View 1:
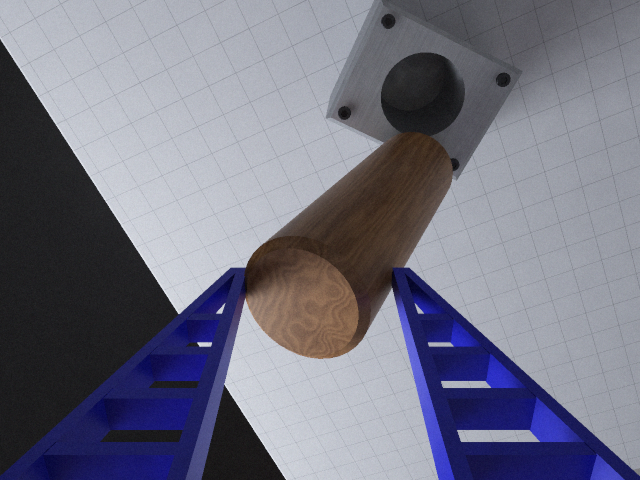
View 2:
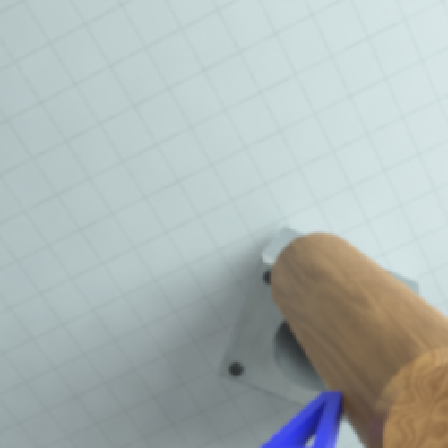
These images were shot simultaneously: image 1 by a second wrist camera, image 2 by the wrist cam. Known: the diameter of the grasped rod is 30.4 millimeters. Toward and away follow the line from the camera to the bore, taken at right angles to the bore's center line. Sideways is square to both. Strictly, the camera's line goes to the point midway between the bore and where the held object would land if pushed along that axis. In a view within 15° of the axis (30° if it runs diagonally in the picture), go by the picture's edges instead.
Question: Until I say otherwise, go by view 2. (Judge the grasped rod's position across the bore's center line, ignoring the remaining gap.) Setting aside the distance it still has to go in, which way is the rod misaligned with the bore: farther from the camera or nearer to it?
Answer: Nearer

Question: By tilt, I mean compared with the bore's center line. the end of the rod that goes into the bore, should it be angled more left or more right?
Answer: right

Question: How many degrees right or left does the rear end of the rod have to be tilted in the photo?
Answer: 18° left.

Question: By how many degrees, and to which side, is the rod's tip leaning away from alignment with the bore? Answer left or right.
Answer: 18 degrees, left
